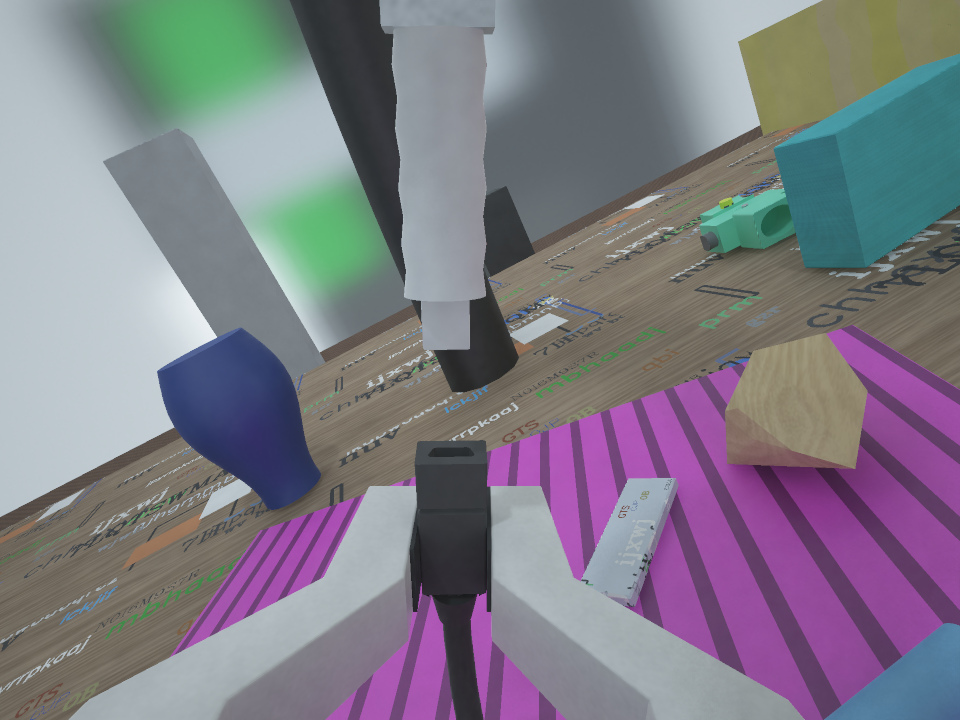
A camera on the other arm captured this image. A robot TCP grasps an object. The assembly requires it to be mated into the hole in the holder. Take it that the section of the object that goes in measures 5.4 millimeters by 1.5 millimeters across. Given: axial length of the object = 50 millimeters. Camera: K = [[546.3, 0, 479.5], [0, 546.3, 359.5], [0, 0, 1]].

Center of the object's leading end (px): (446, 347)
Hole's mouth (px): (451, 452)
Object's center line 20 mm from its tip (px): (441, 163)
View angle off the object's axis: 70°
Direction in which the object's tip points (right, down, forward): [0.00, 0.93, 0.36]
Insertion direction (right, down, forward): [0.00, 0.91, 0.42]
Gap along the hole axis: 16 mm
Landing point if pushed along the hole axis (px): (449, 464)

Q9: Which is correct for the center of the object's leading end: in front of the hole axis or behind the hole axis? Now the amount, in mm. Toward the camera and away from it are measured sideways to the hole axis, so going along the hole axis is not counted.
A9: 3 mm in front

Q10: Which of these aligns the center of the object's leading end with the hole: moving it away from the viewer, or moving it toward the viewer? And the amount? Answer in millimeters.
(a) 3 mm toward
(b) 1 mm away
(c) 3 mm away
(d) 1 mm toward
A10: c

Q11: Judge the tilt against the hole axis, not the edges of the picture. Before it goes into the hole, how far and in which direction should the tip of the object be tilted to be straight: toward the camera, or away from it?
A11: 3° away from the camera

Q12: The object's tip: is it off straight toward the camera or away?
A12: Toward, by 3°.
